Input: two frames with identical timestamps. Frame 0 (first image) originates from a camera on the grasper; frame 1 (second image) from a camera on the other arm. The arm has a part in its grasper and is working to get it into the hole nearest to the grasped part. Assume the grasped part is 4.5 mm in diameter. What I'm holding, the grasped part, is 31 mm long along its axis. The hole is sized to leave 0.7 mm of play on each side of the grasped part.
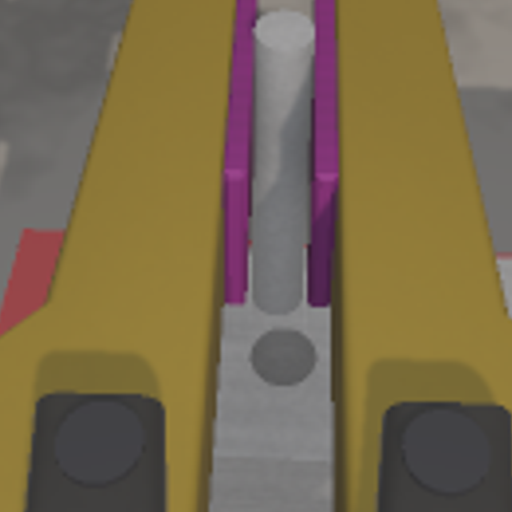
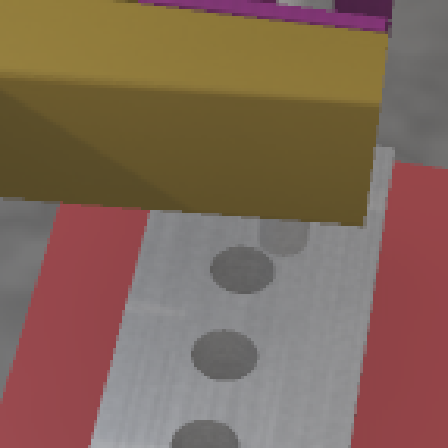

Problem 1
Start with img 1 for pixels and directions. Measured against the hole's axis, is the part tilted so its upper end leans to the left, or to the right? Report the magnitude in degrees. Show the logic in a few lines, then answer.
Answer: Leading end at [277, 293]
30 mm back along its center line: [284, 37]
If it were straight, that would be at [284, 37]
The difference has a component of 0.0 px to the right
At about 13.35 px/mm, that's 0.0 / 13.35 = 0.0 mm
Its upper end leans asin(0.0 / 30) = 0° that way
Answer: 0 degrees
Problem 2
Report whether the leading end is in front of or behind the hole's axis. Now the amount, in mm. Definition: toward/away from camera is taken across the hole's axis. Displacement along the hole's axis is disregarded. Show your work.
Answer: Img 1: leading end at [277, 293], hole at [283, 356]
Img 2: leading end at [282, 237], hole at [242, 270]
Let g be the gap along the axis, d the offset away from img 1's camera, and s the offset to the right in img 1
s ≈ -0.7 mm
In img 1 it looks 5.2 mm out along the axis: 0.57 g + 0.82 d = 5.2
In img 2 it looks 3.2 mm out along the axis: 0.67 g - 0.05 d - 0.74 s = 3.2
Solving: g = 4.3 mm, d = 3.4 mm
Answer: behind, 3.4 mm
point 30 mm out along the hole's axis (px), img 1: [292, 110]
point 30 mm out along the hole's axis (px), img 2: [261, 21]
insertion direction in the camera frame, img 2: [-0.06, 0.67, 0.74]
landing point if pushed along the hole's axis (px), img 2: [279, 269]
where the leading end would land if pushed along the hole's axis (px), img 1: [276, 324]
